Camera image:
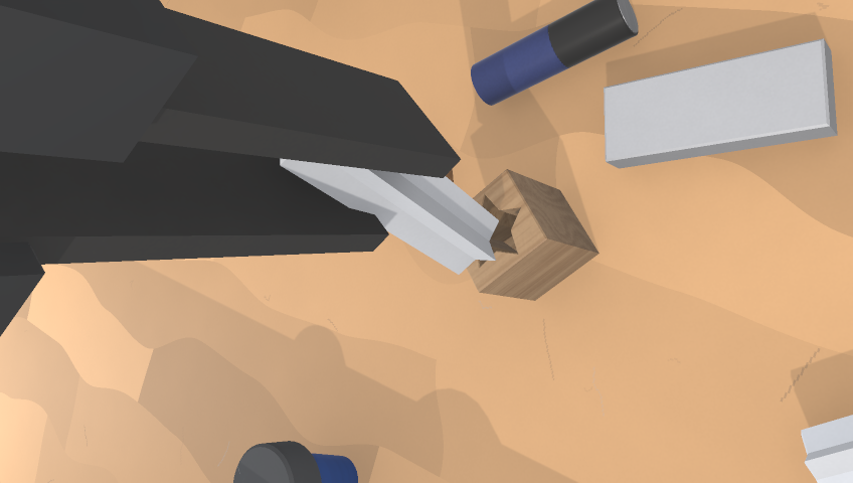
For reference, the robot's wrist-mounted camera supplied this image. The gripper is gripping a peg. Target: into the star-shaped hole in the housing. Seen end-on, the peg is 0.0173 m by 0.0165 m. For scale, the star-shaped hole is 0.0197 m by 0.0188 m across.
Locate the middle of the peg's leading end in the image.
(472, 242)
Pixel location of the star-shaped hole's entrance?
(491, 230)
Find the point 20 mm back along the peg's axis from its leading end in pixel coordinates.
(436, 217)
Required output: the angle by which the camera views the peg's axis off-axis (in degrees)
31
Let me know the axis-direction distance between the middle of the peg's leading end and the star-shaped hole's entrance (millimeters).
8.6
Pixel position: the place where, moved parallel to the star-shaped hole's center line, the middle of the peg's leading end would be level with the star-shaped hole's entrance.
(490, 247)
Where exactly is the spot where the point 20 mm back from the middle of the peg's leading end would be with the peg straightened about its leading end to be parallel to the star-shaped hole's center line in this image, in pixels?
(424, 231)
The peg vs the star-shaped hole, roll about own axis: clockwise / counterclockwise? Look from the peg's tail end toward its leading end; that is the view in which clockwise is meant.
counterclockwise
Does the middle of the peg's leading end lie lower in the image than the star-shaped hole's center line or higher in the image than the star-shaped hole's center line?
lower
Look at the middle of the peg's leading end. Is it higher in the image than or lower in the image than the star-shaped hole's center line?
lower
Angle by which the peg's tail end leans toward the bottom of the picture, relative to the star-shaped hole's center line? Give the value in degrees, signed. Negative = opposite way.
-11
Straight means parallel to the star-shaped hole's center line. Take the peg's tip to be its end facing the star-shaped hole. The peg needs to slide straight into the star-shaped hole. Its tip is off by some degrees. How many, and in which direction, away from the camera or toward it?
6 degrees, away from the camera.
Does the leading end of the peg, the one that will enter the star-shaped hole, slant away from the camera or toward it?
away
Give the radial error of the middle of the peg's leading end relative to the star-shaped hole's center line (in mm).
4.5
